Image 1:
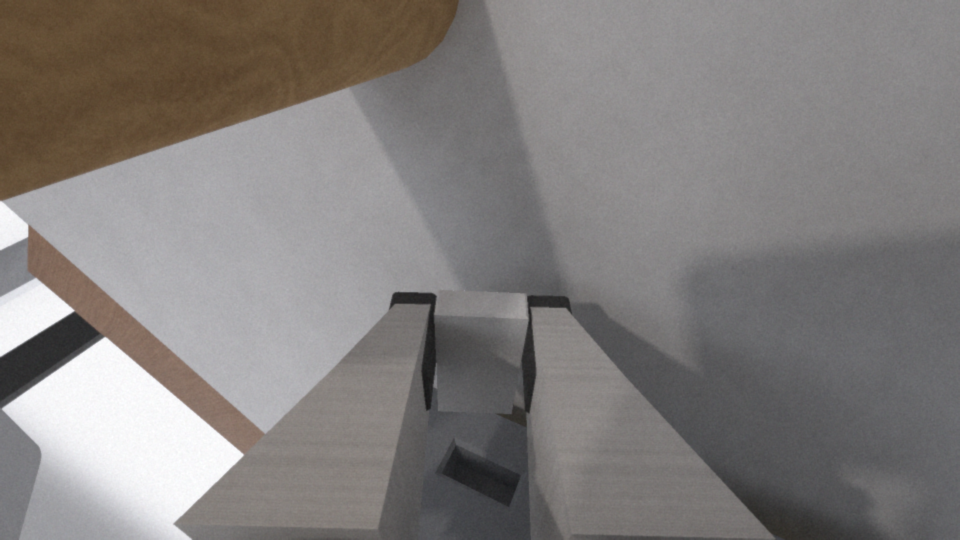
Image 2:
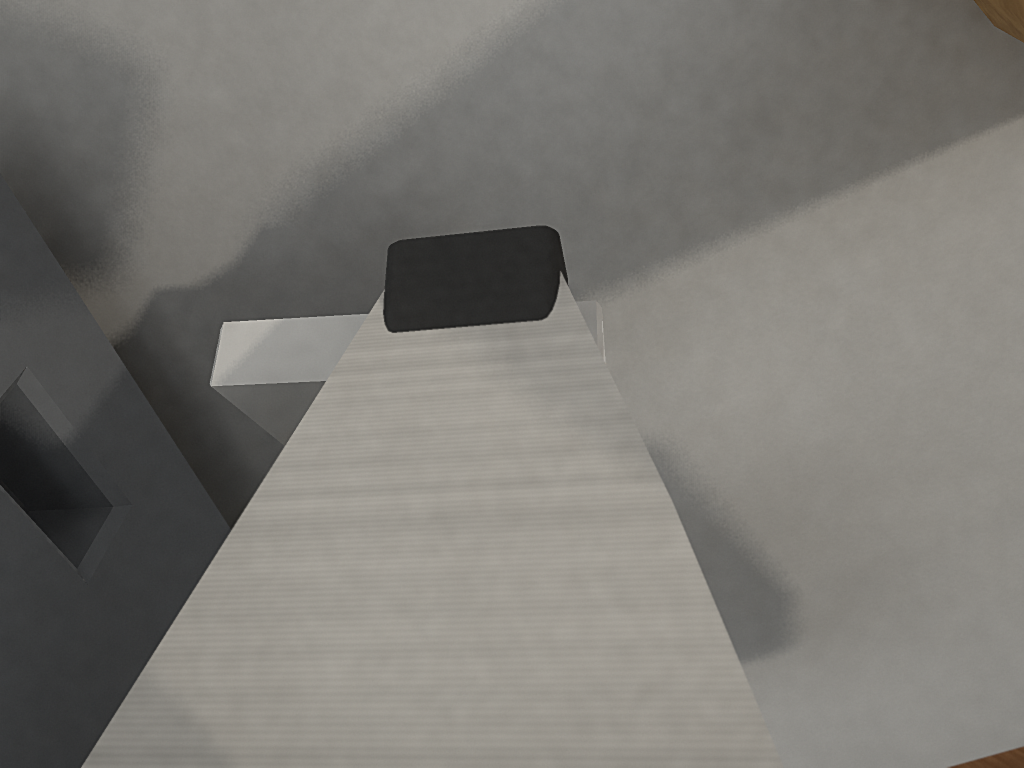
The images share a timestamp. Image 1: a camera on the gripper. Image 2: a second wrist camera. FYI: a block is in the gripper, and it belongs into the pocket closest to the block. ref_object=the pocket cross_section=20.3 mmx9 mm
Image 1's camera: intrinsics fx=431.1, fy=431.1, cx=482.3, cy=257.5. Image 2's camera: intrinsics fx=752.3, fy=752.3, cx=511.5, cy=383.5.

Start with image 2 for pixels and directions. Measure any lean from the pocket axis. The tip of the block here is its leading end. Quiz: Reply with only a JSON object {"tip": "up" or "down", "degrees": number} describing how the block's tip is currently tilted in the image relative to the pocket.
{"tip": "up", "degrees": 2}
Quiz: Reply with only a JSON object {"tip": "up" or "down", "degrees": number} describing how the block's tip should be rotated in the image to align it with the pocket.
{"tip": "down", "degrees": 2}
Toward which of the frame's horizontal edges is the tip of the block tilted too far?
Toward the top edge
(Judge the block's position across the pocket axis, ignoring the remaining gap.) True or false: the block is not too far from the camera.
False
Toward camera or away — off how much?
1 mm away from the camera.
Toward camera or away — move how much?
1 mm toward the camera.
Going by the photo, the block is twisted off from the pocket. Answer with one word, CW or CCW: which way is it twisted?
CCW
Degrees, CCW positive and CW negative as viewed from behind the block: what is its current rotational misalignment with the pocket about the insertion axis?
24°
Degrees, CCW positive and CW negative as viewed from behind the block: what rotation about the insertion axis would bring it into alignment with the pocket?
-24°
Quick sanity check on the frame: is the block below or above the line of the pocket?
Above
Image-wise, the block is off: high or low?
High
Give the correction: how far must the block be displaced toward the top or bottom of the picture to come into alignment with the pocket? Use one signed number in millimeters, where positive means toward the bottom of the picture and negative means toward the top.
+8 mm
